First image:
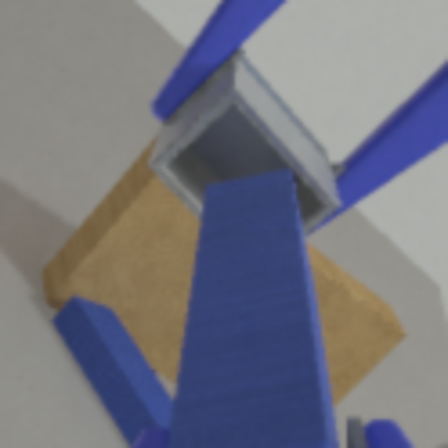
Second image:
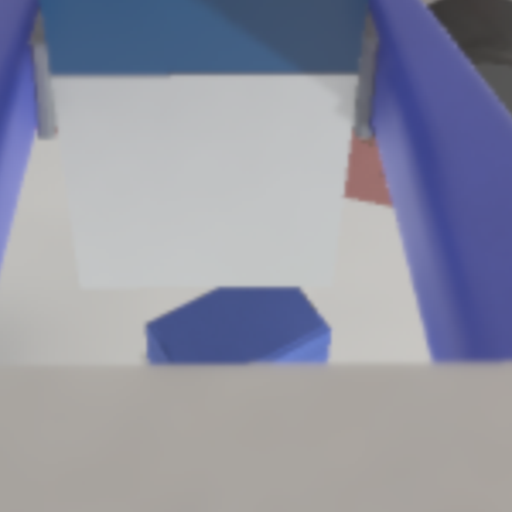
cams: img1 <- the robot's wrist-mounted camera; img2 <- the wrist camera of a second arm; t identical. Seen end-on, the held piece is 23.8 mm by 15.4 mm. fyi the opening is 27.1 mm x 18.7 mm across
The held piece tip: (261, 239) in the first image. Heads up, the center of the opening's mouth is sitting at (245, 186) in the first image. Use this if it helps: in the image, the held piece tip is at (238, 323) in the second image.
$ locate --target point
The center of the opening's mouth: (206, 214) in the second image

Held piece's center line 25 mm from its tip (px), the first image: (263, 280)
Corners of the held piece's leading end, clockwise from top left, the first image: (211, 188), (286, 172), (310, 289), (238, 303)
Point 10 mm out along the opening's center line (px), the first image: (245, 198)
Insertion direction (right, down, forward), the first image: [-0.04, -0.45, 0.89]
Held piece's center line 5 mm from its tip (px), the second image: (237, 341)
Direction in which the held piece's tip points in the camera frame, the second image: [0.00, -0.73, -0.68]
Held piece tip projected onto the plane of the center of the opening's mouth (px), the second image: (241, 213)
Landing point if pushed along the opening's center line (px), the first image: (261, 203)
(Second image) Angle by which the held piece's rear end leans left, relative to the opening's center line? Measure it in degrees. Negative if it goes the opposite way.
0
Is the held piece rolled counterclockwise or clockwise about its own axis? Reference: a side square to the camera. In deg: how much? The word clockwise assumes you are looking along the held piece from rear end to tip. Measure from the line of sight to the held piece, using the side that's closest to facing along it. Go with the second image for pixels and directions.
33° clockwise
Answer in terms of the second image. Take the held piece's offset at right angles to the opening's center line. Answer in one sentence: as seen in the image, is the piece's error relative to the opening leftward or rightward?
Its error is rightward.
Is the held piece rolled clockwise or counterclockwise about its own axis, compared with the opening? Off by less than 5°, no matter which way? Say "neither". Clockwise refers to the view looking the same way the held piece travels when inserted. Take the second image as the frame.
Clockwise
